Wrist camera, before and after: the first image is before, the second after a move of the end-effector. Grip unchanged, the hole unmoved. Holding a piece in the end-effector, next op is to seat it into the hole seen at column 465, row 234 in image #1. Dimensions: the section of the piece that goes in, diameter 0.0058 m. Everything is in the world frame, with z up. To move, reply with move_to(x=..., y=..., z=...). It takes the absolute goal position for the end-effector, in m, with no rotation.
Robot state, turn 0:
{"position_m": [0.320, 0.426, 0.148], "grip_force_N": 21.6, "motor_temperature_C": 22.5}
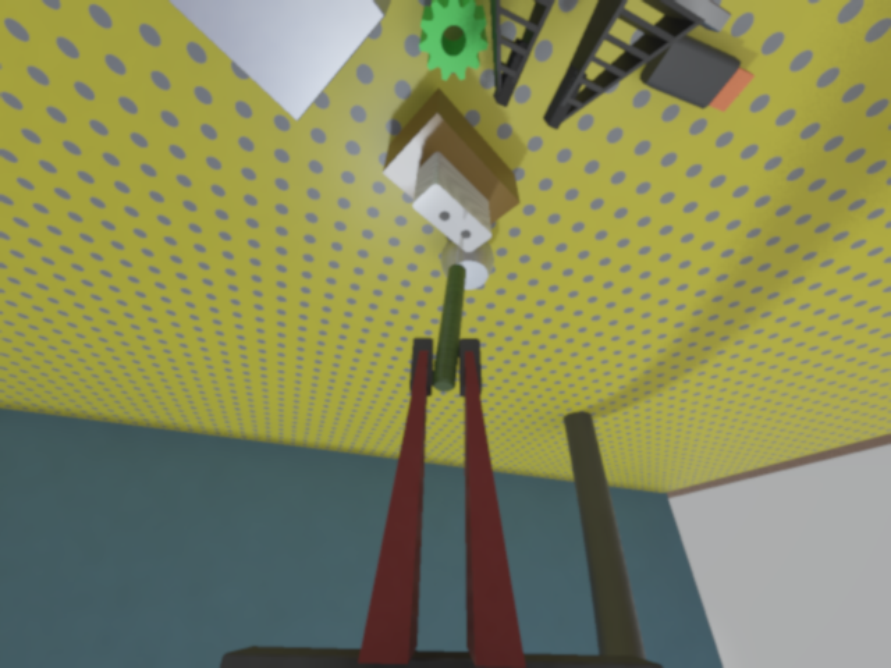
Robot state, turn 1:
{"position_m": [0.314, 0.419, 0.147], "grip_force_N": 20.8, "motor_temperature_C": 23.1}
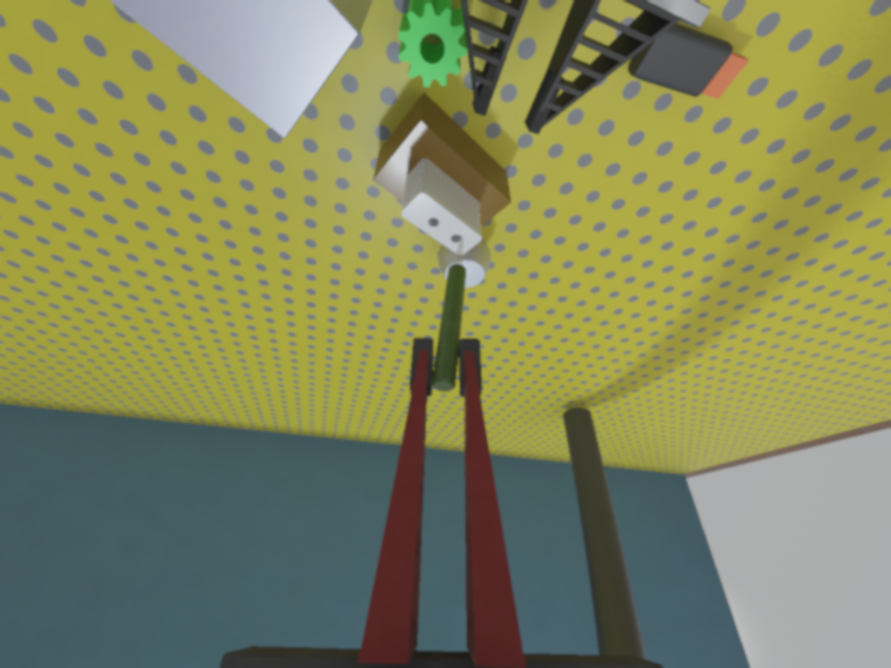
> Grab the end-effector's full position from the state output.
[0.314, 0.419, 0.147]
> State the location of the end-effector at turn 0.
[0.320, 0.426, 0.148]
